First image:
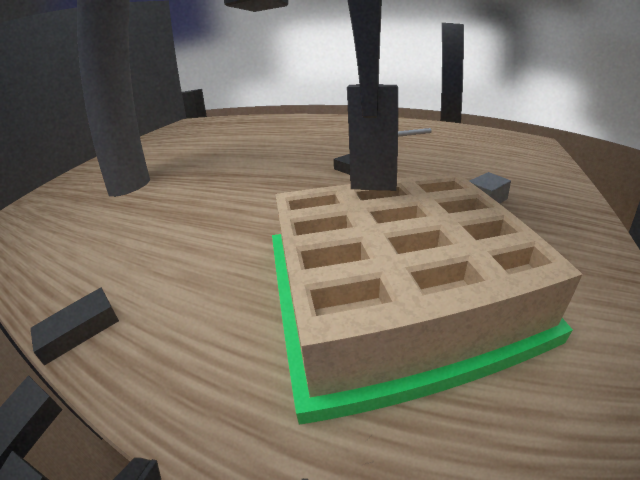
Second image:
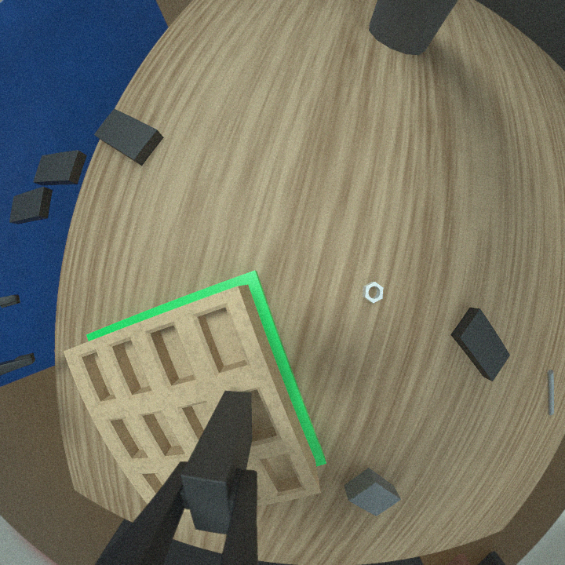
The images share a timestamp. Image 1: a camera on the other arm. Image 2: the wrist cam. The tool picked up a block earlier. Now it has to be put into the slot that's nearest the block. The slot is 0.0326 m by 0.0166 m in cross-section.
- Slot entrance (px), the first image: [381, 191]
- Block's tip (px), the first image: [373, 186]
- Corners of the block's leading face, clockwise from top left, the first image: [352, 181], [396, 182], [396, 191], [350, 189]
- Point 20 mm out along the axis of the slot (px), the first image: [382, 163]
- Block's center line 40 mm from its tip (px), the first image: [373, 127]
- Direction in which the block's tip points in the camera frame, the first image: [0.07, 0.84, 0.54]
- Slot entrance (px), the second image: [253, 419]
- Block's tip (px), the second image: [238, 415]
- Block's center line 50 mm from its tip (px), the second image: [218, 478]
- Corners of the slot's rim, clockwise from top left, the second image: [228, 398], [256, 390], [277, 437], [250, 444]
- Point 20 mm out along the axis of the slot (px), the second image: [249, 438]
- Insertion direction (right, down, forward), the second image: [-0.01, -0.03, 1.00]
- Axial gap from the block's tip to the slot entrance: 6.6 mm
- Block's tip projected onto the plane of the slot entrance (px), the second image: [240, 410]
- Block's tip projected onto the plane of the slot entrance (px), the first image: [373, 195]

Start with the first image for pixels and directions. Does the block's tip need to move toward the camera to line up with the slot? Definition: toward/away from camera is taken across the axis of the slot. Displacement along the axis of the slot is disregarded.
No

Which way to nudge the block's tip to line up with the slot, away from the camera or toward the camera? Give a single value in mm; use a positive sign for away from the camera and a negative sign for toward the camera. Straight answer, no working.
6.8

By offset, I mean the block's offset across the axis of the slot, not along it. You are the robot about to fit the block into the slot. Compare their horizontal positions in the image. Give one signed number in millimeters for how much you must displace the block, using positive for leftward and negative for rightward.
-5.5 mm

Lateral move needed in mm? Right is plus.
5.5 mm

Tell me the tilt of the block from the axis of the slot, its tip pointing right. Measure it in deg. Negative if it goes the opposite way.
0

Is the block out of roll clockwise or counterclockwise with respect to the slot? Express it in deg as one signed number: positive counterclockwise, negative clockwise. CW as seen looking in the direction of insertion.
-21

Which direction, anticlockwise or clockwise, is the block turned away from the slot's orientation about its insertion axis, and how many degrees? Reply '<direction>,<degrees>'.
clockwise,21

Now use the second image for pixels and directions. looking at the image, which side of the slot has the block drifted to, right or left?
left

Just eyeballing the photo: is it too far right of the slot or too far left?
It's too far left.

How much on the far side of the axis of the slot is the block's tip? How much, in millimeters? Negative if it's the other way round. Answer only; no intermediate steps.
-3.6

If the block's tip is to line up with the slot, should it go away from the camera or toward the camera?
Away
